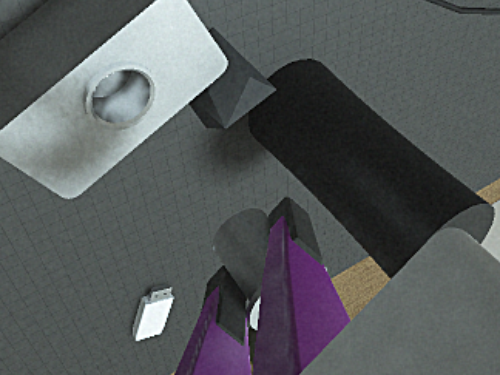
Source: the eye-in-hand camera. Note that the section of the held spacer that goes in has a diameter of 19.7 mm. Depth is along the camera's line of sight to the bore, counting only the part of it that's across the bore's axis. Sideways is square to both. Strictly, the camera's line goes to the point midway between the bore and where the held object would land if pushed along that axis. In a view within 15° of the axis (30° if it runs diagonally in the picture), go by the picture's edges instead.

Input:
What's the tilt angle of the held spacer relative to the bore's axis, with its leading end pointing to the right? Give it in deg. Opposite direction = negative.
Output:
0.0
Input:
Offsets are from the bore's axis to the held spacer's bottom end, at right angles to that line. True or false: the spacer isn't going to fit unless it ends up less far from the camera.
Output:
True
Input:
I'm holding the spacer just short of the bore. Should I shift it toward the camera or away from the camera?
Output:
I should shift it toward the camera.
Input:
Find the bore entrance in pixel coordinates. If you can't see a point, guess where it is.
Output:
[123, 98]
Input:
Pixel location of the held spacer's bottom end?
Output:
[240, 232]
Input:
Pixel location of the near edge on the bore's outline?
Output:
[108, 78]
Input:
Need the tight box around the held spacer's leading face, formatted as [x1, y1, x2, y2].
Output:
[212, 208, 266, 255]
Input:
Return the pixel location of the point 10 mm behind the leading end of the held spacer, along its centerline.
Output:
[257, 254]
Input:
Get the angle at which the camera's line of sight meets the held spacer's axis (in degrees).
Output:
57.0 degrees
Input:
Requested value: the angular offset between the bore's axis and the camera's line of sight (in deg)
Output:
39.6 degrees
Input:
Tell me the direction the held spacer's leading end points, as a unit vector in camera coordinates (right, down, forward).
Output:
[-0.53, -0.57, 0.62]
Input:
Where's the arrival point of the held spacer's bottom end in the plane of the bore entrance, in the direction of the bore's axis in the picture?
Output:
[152, 117]
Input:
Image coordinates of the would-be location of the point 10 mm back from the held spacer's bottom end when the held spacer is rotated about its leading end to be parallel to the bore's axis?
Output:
[257, 254]
